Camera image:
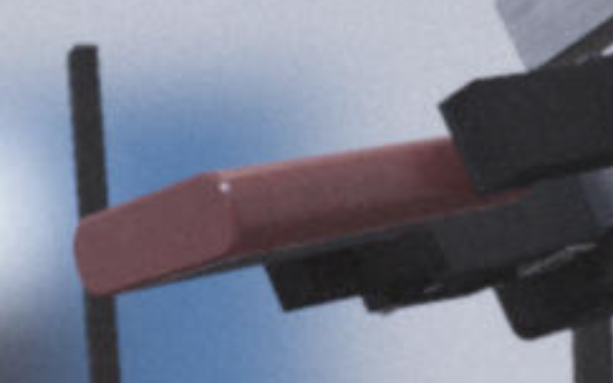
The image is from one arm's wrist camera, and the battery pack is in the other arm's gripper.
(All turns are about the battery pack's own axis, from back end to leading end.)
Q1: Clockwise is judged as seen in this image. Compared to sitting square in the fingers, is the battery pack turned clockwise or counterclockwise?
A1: Clockwise
